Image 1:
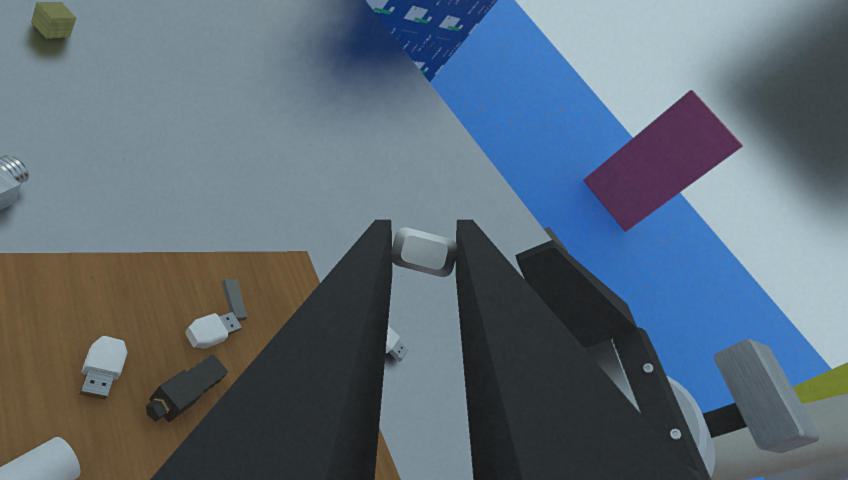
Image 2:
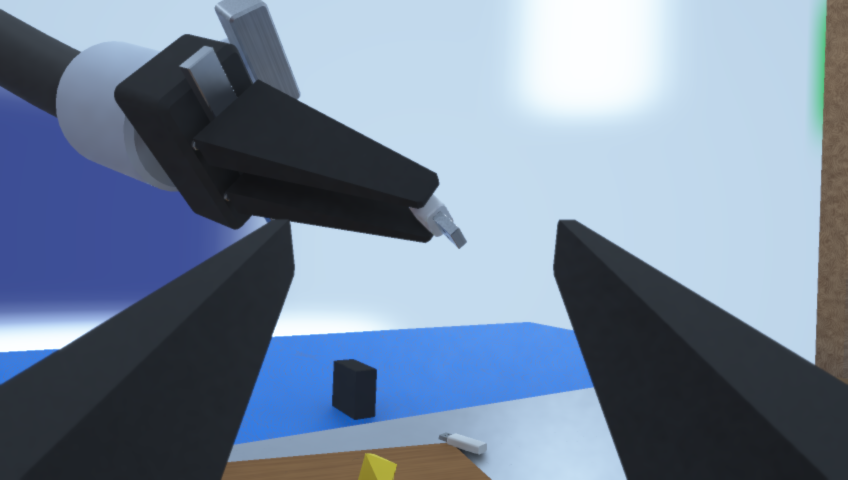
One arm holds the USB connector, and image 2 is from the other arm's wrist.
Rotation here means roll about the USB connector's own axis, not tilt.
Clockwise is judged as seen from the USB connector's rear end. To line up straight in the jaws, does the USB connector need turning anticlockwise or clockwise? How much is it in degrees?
15° anticlockwise
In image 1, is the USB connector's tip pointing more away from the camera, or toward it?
away
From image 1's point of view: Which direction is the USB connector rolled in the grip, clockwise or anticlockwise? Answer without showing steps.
clockwise
